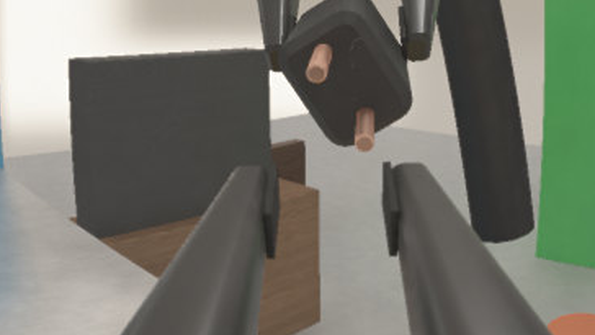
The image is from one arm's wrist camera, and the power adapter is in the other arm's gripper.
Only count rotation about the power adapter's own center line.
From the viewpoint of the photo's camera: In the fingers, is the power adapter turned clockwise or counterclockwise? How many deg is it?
counterclockwise, 27.5°

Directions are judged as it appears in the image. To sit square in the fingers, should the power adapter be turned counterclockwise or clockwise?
clockwise

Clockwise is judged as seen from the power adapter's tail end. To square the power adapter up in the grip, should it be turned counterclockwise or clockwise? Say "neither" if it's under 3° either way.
counterclockwise

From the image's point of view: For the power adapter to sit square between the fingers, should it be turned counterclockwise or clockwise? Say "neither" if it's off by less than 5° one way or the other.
clockwise
